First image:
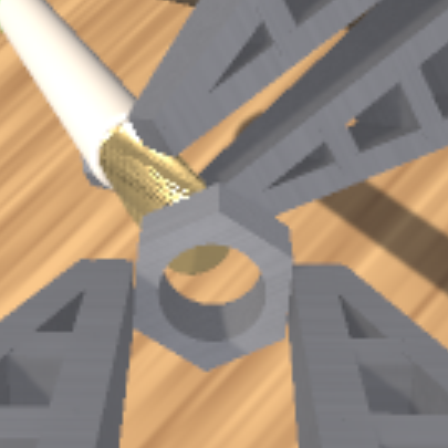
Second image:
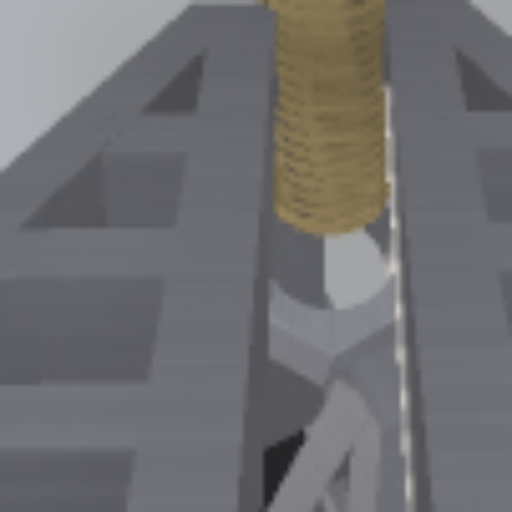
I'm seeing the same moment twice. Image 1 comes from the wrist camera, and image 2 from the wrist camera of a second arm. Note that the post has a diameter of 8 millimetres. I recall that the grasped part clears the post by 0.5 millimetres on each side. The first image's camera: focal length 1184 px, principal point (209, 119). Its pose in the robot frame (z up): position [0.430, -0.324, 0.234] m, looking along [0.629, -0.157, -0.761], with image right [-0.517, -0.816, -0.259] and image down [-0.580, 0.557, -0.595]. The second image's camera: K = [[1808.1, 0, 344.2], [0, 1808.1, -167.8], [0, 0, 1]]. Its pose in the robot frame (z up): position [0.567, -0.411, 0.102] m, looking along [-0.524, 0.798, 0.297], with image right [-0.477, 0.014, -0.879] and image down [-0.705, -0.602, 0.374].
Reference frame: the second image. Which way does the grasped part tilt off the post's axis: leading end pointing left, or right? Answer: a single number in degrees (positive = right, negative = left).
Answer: 5

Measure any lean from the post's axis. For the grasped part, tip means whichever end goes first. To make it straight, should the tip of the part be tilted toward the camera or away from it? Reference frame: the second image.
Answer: The tip should be tilted 16° away from the camera.

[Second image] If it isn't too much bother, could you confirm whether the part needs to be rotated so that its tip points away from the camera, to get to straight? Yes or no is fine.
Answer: Yes

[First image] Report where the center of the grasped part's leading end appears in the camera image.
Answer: (212, 258)

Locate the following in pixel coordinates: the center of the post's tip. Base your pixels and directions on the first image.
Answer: (196, 237)

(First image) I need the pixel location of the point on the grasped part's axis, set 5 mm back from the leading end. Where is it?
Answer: (212, 284)

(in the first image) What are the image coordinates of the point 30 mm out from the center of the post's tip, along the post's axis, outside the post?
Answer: (314, 389)

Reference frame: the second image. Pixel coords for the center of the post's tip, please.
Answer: (328, 187)

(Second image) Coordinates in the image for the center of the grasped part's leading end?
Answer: (329, 240)

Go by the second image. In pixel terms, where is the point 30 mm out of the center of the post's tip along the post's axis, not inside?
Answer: (331, 448)

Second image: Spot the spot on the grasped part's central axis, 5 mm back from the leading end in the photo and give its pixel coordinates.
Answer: (323, 267)

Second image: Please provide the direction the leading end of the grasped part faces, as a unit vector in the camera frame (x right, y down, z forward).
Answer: [0.10, -0.55, -0.83]

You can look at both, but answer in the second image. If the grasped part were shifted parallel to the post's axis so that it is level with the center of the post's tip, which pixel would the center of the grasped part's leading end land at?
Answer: (329, 187)

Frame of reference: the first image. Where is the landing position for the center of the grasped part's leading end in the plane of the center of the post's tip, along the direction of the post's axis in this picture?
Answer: (196, 237)

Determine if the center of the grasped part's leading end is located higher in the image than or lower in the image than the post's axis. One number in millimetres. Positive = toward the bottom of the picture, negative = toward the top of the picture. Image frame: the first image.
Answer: 0
